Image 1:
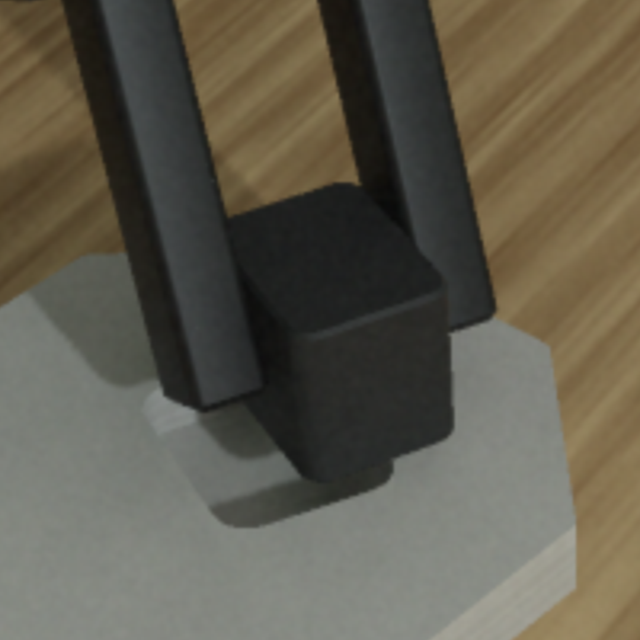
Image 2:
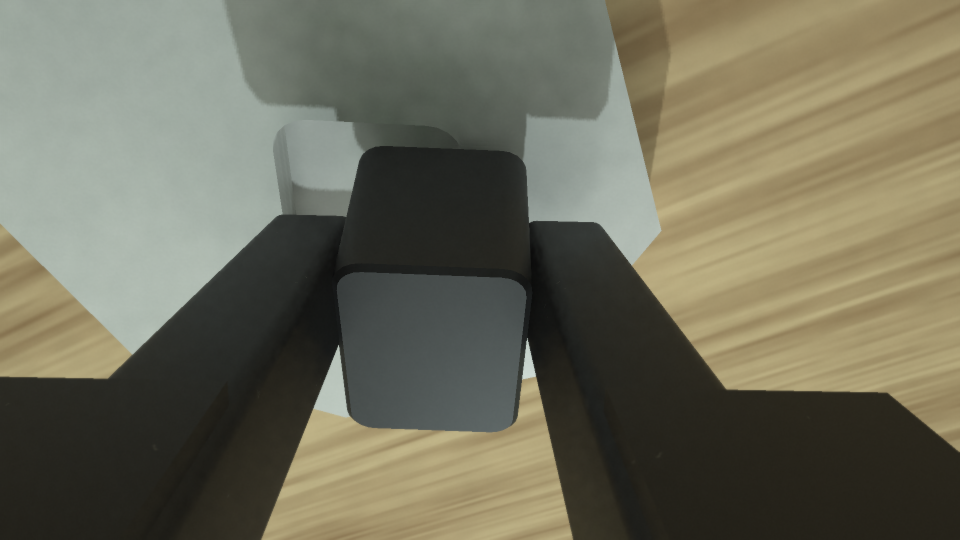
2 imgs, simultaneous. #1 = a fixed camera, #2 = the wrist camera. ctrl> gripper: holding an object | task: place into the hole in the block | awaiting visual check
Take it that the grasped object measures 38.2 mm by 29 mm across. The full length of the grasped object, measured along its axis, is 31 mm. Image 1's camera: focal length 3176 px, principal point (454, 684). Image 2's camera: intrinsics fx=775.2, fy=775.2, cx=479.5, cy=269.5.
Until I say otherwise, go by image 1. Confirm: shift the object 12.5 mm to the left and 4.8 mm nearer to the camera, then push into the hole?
Yes. It's already straight, so go ahead.
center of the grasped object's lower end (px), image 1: (338, 403)
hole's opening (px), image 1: (267, 437)
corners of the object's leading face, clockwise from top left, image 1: (222, 372), (361, 324), (457, 436), (313, 488)
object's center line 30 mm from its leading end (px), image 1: (327, 261)
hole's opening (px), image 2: (371, 219)
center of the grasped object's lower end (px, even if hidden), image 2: (442, 232)
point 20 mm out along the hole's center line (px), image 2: (359, 295)
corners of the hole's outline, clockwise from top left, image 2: (268, 118), (464, 127), (455, 301), (294, 294)
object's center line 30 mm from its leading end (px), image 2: (432, 354)
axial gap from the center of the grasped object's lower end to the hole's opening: 2.5 mm
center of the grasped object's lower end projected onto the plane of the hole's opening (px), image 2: (442, 223)
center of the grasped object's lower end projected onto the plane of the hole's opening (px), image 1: (338, 415)
